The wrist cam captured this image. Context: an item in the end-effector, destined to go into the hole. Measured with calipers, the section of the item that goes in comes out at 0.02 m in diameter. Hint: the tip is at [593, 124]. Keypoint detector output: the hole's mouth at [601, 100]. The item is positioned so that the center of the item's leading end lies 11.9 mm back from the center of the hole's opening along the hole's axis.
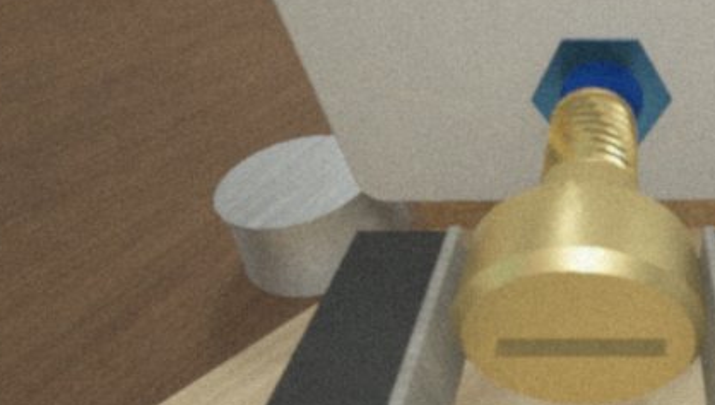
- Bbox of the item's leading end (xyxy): [554, 89, 632, 156]
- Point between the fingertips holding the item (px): [584, 264]
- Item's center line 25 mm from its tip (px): [589, 194]
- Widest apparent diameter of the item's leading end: 79 px
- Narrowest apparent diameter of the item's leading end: 68 px
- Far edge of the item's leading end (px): [592, 157]
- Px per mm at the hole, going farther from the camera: 3.6
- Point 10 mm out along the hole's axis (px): [601, 122]
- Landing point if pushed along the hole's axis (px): [595, 98]
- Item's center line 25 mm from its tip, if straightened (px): [590, 195]

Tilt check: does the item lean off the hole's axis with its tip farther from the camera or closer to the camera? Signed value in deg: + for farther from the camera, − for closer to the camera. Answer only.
1

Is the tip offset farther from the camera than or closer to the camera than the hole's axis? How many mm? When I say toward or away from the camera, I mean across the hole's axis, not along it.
0.6 mm closer

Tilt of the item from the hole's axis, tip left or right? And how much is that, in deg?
1° right

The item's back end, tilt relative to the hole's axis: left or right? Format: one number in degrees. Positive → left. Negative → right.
1
